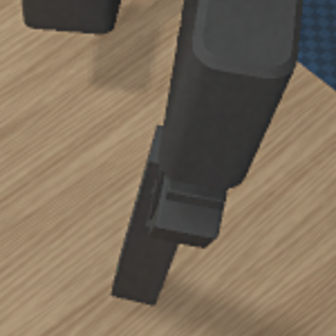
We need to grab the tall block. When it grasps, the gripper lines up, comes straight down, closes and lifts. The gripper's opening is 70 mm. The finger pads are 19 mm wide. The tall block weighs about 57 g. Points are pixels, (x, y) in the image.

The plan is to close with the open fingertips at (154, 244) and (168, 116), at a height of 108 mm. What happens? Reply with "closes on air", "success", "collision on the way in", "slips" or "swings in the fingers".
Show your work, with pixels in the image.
Way in: clear.
The fingers overlap it by 21 mm from their tips.
Width at the pads: 20 mm
Once gripped, the pads press on it head-on.
Weight: about 57 g
Center of mass: (155, 225), 6 mm horizontally from the middle of where it's gripped
The pads can hold that.
Answer: success
